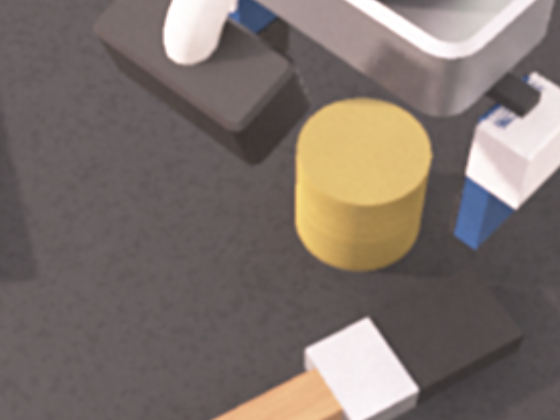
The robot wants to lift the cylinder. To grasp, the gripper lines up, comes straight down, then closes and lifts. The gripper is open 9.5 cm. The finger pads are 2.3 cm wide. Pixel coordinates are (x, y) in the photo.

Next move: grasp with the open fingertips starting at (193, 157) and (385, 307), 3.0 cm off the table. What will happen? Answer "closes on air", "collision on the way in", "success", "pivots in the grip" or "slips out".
closes on air
